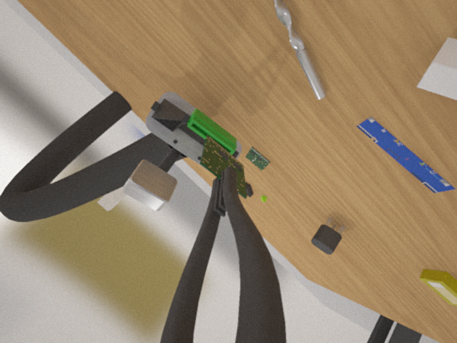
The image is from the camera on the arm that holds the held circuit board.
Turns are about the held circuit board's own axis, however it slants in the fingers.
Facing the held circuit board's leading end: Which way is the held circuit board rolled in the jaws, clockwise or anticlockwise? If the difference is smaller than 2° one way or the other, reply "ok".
ok

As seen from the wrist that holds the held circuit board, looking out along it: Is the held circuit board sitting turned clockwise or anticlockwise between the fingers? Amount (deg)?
0°
